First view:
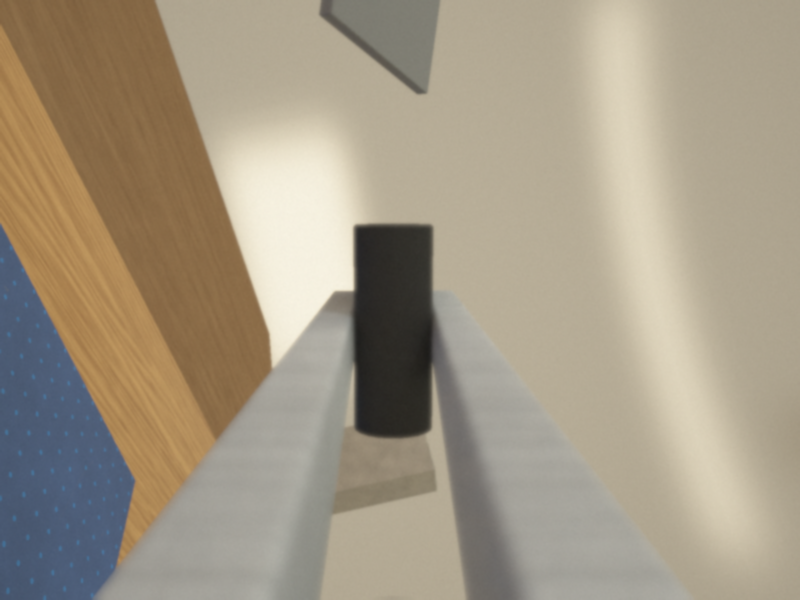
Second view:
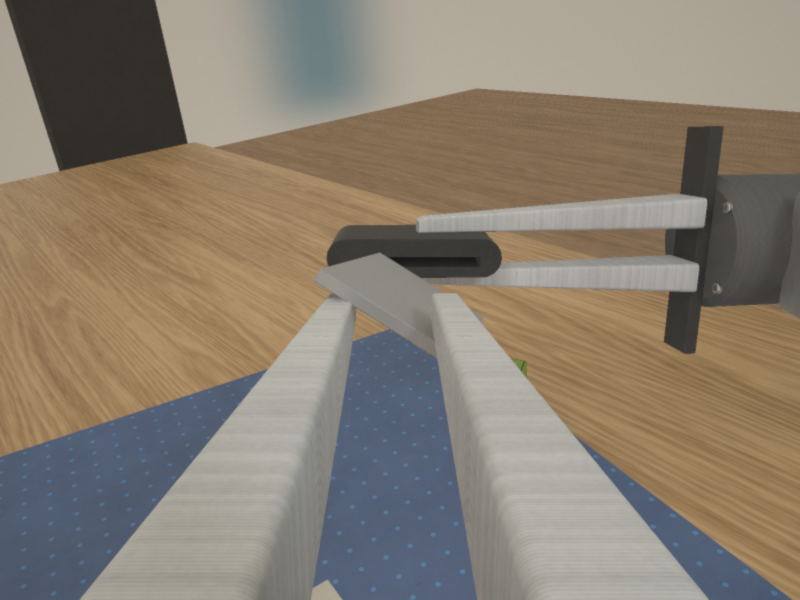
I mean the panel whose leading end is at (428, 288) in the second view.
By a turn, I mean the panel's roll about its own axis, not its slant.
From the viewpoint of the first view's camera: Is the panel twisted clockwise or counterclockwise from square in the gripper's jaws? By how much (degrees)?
31 degrees counterclockwise
